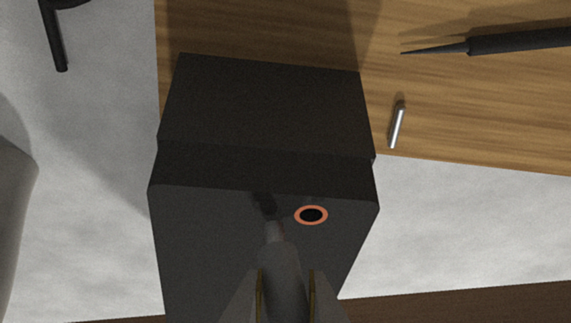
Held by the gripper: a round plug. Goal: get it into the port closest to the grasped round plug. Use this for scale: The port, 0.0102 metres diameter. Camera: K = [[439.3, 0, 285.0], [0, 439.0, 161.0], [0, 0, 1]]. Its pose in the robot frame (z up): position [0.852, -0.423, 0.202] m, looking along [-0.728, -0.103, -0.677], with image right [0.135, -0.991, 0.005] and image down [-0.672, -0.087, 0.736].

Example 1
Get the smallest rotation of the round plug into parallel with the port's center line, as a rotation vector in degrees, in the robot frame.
[-9, -2, 0]
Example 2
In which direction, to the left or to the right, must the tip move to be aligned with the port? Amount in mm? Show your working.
Tip at (271, 224), port at (311, 215)
Gap along the axis ≈ 3.0 mm
Pushed straight in, it lands at (271, 218)
Its miss has a component of 39.2 px to the left
Scale that way ≈ 2.32 px/mm
Offset = 39.2 / 2.32 = 16.9 mm
Answer: Right, 16.9 mm
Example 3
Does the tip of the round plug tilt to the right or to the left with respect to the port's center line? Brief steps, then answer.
Tip at (271, 224)
30 mm back along its center line: (283, 288)
If it were straight, that would be at (270, 289)
The difference has a component of 12.7 px to the right
At about 2.61 px/mm, that's 12.7 / 2.61 = 4.9 mm
Its tail end leans asin(4.9 / 30) = 9° that way, so its tip points to the left
Answer: Left
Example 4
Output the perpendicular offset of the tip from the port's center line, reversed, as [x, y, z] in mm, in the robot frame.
[4.5, -16.4, 0.0]
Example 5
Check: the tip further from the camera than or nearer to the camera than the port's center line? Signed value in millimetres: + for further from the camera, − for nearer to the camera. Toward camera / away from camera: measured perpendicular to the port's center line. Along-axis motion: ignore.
1.9
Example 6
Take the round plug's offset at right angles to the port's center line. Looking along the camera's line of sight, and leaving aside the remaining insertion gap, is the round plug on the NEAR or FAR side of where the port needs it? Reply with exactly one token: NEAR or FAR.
FAR
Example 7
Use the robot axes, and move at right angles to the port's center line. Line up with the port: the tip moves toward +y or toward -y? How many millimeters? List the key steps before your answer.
Move to the right ≈ 16.9 mm, along [0.15, -0.99, 0.00]
Move further from the camera ≈ -1.9 mm, along [-0.99, -0.15, 0.00]
y: 16.9 × -0.99 + -1.9 × -0.15 = -16.4 mm
Answer: -y, 16.4 mm
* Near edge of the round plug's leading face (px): (271, 219)
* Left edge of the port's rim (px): (299, 215)
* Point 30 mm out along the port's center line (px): (314, 279)
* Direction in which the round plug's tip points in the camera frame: [-0.17, -0.72, 0.67]
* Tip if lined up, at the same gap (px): (311, 221)
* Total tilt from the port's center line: 9°
